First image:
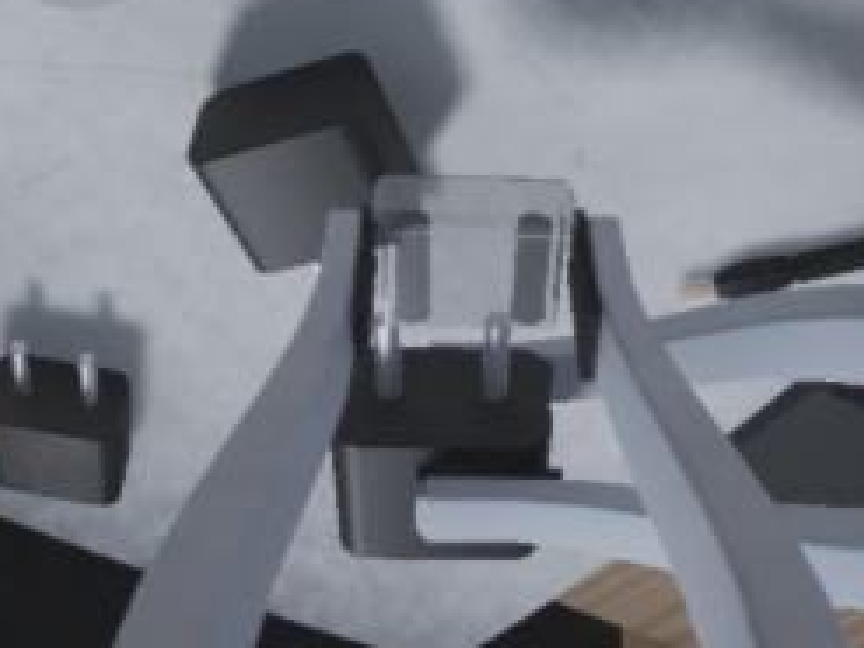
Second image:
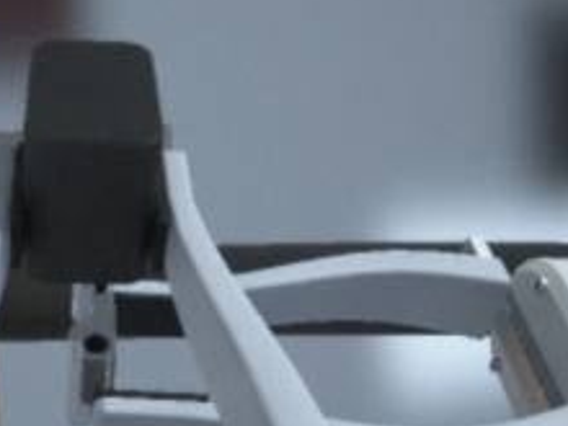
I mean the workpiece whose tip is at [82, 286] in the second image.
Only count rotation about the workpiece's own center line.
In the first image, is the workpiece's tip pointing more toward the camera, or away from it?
Toward

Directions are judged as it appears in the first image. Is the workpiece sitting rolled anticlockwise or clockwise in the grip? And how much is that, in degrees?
0.0 degrees
